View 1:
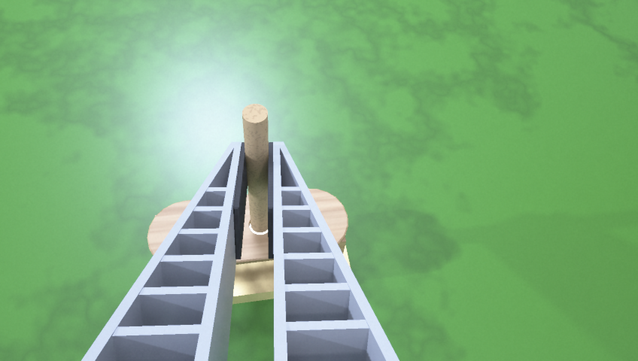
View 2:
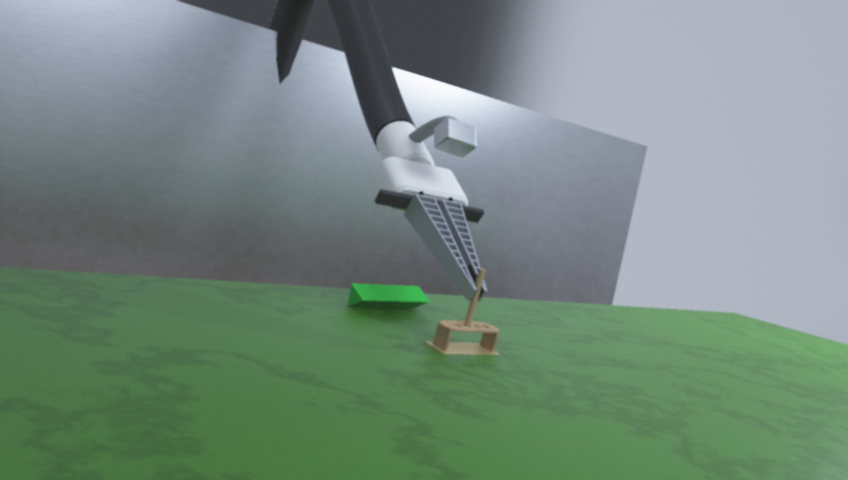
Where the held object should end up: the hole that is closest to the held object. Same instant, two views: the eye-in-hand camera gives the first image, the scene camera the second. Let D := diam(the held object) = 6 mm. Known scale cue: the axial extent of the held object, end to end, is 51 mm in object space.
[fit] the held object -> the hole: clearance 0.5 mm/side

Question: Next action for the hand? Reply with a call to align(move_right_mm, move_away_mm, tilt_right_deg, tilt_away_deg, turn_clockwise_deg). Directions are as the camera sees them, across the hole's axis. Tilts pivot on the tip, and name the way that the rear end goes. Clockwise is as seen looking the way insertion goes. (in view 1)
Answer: align(0.0, 0.1, 0, 0, 0)
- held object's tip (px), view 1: [260, 224]
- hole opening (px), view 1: [260, 224]
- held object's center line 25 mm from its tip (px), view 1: [258, 178]
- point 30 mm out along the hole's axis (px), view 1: [258, 167]
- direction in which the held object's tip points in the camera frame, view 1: [-0.07, 0.58, 0.81]
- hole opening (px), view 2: [467, 325]
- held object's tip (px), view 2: [467, 325]
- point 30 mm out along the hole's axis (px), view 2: [476, 292]
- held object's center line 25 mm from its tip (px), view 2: [474, 298]
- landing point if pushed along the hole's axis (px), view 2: [467, 325]
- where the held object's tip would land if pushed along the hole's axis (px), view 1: [260, 224]
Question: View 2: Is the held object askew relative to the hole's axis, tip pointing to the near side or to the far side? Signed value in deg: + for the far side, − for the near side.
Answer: 0
